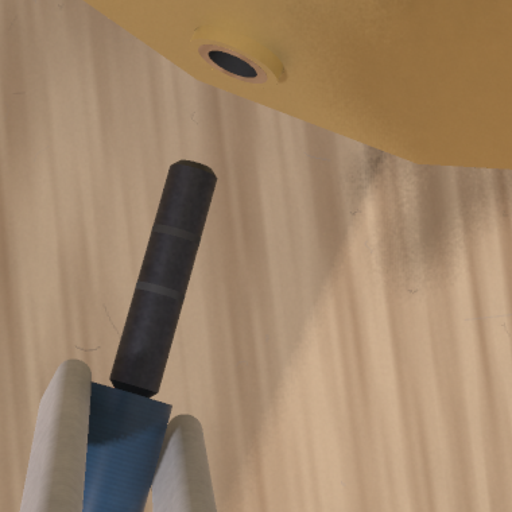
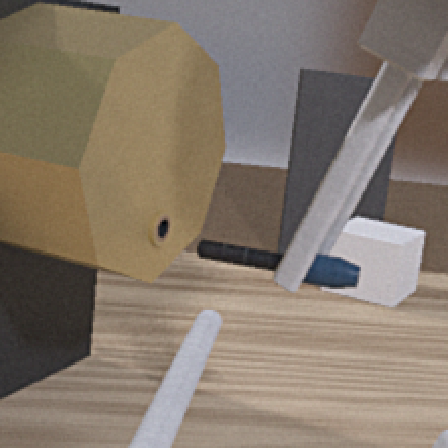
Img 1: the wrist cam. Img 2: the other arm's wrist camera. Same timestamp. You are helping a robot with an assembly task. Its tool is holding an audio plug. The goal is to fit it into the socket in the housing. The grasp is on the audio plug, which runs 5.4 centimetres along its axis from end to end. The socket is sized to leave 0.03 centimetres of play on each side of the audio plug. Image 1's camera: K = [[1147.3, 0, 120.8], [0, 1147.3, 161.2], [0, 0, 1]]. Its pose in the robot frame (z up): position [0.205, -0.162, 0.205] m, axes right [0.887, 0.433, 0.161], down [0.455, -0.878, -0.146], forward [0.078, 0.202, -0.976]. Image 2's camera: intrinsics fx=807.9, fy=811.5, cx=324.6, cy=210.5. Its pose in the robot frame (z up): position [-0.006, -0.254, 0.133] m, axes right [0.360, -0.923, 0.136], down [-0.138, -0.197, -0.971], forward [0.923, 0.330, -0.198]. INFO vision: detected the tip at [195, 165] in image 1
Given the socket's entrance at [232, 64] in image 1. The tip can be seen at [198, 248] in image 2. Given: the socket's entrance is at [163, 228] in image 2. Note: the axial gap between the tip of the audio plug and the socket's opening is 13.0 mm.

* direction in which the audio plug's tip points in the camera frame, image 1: [0.28, -0.94, 0.20]
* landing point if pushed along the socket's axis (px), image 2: [165, 240]
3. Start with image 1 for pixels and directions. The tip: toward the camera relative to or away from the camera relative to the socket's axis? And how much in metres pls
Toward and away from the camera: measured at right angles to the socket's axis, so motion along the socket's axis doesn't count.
away, 0.0046 m
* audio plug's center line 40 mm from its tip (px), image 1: [109, 473]
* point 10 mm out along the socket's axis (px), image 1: [199, 132]
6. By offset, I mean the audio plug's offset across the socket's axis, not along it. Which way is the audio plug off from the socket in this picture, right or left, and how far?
Right, 1.3 mm
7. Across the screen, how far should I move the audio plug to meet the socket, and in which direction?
1.3 mm to the left
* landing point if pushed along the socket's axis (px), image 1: [237, 78]
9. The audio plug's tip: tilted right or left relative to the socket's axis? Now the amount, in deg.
left, 10°
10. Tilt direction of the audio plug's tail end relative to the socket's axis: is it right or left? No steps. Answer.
right
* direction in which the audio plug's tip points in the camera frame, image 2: [-0.97, -0.16, 0.17]
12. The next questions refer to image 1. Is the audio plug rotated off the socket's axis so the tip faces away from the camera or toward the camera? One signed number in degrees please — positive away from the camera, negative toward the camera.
-1
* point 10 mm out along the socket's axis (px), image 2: [189, 234]
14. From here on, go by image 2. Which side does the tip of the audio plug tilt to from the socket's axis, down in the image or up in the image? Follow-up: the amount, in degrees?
down, 3°
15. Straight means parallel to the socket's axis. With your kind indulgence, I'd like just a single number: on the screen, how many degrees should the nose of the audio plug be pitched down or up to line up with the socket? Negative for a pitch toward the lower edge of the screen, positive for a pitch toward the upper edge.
+3°
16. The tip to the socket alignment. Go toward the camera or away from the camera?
toward
